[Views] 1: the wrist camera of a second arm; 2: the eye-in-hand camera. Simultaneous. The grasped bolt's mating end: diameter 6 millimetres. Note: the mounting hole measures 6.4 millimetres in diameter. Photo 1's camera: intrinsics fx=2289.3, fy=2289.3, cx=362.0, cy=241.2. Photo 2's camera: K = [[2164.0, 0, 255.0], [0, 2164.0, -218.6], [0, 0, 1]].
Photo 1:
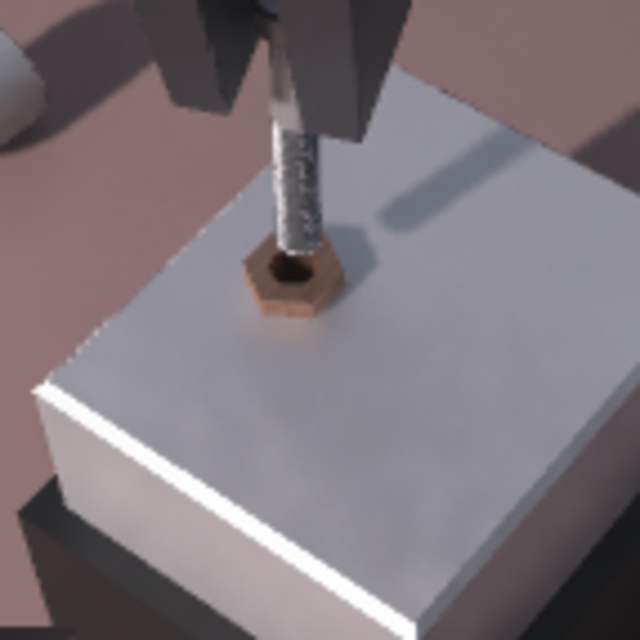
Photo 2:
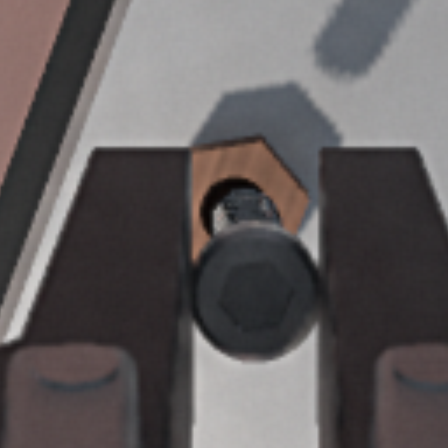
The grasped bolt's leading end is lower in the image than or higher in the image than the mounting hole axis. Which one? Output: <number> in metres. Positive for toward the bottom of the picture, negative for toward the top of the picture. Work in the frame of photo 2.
-0.0004
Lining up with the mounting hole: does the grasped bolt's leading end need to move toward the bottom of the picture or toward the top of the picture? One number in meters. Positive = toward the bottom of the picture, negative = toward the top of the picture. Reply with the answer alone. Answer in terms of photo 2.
0.0004
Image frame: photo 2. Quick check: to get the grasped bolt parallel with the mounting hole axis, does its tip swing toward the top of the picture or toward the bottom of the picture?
Up
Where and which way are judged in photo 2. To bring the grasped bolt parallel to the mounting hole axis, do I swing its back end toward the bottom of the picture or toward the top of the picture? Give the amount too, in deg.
Down, 6°
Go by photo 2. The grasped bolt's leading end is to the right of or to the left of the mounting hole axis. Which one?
Right
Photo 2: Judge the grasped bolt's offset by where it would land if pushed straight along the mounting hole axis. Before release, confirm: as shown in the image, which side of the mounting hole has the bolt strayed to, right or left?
Right
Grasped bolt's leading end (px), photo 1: (299, 239)
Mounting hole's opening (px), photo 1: (293, 266)
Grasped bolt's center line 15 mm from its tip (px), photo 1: (296, 155)
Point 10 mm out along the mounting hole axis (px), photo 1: (287, 217)
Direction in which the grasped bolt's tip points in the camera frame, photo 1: [0.00, 0.71, 0.71]
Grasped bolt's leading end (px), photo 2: (246, 221)
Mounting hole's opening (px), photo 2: (234, 211)
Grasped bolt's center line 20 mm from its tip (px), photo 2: (250, 253)
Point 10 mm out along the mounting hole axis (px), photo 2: (233, 238)
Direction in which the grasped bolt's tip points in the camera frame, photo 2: [-0.02, 0.07, 1.00]
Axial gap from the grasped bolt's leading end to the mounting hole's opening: 0.0054 m
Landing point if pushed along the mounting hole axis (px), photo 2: (247, 207)
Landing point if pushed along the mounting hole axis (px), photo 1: (302, 265)
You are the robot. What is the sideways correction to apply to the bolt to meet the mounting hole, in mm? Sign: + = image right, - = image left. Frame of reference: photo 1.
-1.2 mm
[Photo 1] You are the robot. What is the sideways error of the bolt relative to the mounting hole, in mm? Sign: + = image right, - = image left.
+1.2 mm
